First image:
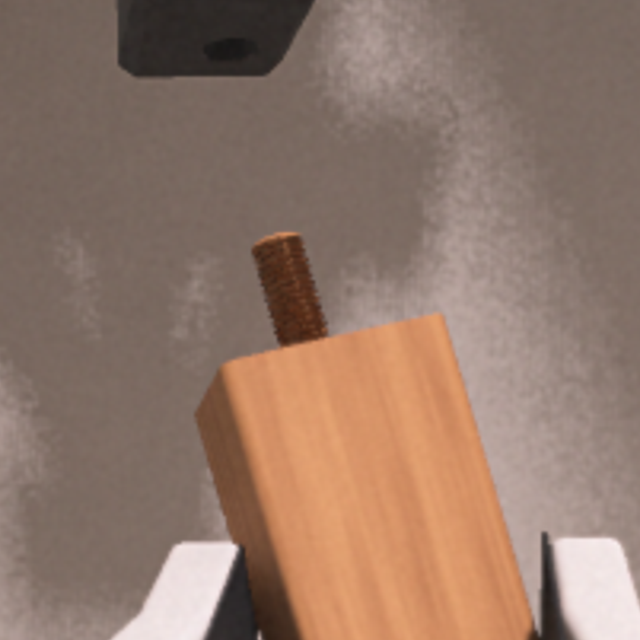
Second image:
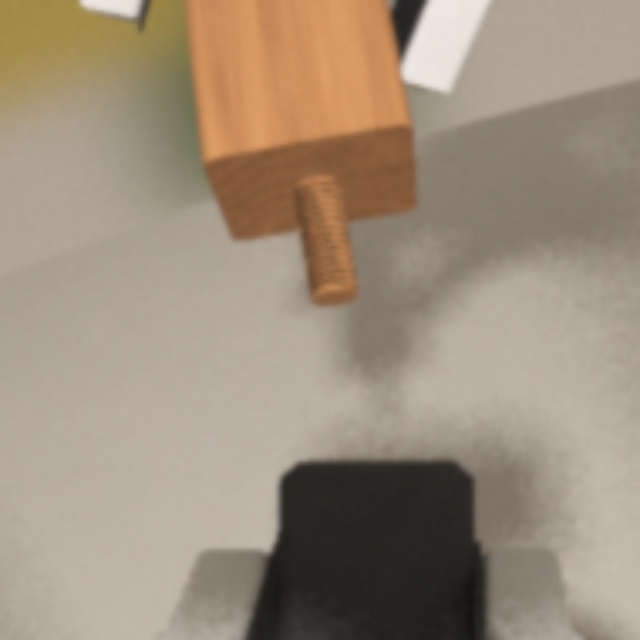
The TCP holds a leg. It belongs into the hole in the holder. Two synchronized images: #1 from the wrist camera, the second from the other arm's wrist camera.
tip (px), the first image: (275, 241)
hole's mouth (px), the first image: (230, 51)
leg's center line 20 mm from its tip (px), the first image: (324, 410)
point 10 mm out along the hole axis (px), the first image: (234, 129)
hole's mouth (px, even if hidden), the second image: (361, 496)
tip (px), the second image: (335, 298)
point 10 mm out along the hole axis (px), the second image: (363, 412)
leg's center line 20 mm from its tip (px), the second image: (310, 150)
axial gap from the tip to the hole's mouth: 24.0 mm
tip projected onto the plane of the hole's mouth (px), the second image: (329, 493)
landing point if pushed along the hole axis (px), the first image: (262, 47)
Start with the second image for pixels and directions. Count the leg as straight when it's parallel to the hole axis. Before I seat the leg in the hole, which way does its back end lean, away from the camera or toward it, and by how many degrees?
Toward the camera, by 4 degrees.
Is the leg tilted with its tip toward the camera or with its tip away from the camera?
It's tilted 4° with its tip away from the camera.
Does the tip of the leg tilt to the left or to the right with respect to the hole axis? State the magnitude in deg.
11 deg right
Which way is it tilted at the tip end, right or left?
right
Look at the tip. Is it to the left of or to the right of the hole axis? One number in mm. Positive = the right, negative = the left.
-3.6
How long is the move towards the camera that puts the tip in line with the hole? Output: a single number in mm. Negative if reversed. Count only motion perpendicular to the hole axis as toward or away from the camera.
-0.8
